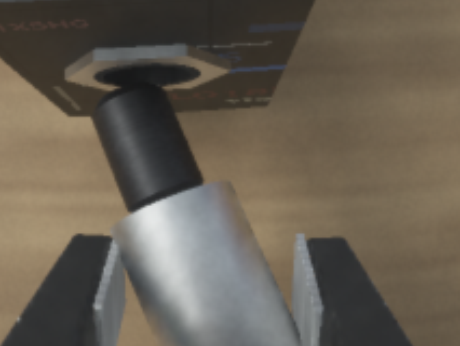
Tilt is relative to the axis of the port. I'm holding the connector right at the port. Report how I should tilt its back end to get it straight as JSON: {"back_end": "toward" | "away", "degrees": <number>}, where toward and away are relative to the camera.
{"back_end": "away", "degrees": 7.7}

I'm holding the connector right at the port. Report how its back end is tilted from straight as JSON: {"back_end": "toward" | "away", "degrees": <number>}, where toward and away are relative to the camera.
{"back_end": "toward", "degrees": 7.7}

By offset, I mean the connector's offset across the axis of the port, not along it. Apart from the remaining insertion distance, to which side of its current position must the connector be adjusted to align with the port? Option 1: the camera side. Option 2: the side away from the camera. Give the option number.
1

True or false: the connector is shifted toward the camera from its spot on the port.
False

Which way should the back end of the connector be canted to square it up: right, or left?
It should be canted left.

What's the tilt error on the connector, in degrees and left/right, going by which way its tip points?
19.0° left

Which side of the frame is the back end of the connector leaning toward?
Right

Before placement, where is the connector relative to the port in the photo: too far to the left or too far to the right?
It's too far to the left.

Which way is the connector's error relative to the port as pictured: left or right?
Left
